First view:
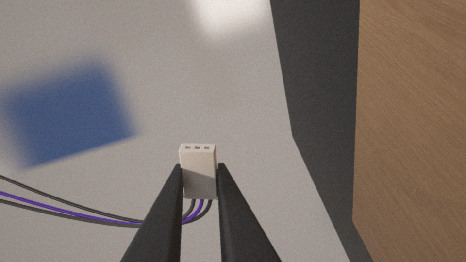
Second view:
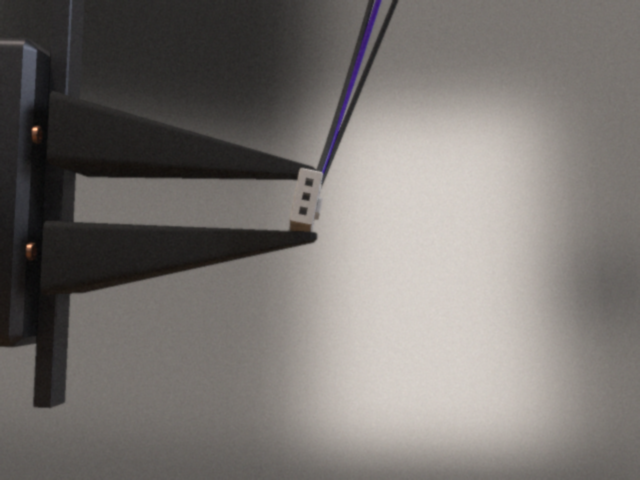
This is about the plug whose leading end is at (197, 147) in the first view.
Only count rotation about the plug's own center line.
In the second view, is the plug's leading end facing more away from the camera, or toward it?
toward

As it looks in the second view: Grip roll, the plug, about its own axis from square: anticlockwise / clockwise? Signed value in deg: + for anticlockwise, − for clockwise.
-9.5
